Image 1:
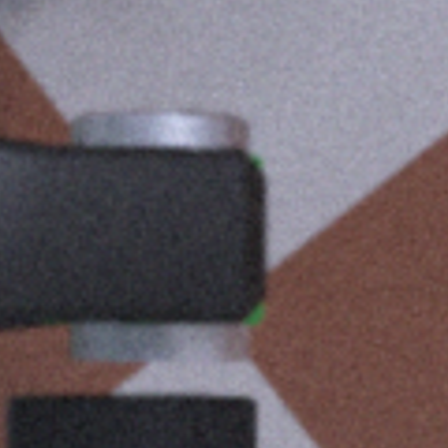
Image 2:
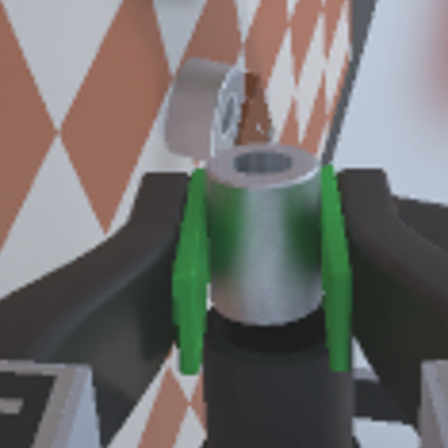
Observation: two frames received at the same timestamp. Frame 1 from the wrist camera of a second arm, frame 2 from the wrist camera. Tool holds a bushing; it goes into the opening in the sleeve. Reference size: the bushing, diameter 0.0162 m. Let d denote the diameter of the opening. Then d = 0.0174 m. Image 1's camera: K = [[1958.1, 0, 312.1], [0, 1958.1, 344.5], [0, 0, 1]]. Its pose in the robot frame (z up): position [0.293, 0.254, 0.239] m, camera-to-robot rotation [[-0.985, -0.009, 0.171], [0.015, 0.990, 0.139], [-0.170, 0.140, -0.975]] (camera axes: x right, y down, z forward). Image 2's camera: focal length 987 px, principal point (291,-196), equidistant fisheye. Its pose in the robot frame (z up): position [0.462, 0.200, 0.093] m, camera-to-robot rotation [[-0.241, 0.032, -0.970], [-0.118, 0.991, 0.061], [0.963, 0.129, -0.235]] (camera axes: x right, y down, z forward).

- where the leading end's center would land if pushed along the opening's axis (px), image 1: (158,396)
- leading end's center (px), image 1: (159,360)
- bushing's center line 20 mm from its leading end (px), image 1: (161,140)
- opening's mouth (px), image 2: (276,322)
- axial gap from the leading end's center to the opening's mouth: 3.2 mm
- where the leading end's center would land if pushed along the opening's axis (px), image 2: (266,314)
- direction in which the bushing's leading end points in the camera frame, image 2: [0.02, 1.00, 0.03]
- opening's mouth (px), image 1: (132,396)
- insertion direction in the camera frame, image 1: [-0.01, 1.00, 0.00]
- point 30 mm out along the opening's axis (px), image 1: (135,63)

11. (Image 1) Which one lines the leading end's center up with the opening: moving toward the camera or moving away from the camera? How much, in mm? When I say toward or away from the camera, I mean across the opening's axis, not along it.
toward, 1.4 mm
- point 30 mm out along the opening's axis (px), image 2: (271,137)
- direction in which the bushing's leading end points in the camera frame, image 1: [-0.01, 1.00, 0.00]
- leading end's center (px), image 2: (266,296)
